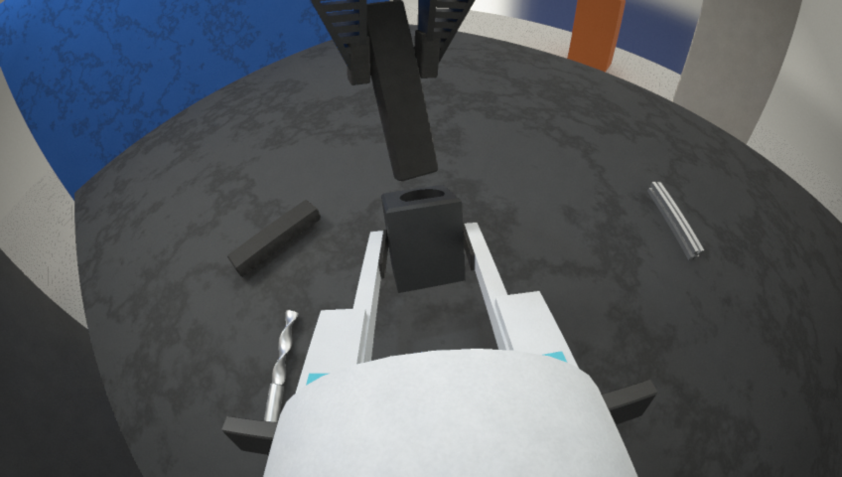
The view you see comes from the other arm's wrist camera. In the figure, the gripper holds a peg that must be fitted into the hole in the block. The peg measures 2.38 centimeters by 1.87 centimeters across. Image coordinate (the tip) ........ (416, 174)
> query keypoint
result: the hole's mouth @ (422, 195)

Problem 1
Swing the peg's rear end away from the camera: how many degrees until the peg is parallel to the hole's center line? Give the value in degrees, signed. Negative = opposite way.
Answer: +1

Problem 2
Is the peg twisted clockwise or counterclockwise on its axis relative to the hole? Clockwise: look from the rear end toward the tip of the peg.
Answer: counterclockwise

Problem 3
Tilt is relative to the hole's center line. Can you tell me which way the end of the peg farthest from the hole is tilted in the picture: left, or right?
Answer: Left

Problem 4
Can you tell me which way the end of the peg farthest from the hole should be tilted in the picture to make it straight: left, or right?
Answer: Right

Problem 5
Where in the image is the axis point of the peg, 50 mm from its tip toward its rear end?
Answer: (396, 80)

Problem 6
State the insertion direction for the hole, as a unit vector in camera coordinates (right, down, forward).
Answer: [0.10, 0.91, 0.41]

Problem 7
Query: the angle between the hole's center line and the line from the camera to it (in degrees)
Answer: 74°

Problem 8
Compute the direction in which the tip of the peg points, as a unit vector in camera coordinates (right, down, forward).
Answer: [0.20, 0.89, 0.41]

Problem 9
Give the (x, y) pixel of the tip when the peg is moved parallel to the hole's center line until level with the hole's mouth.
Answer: (419, 198)

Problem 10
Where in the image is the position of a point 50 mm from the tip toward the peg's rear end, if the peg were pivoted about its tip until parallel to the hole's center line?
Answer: (406, 79)
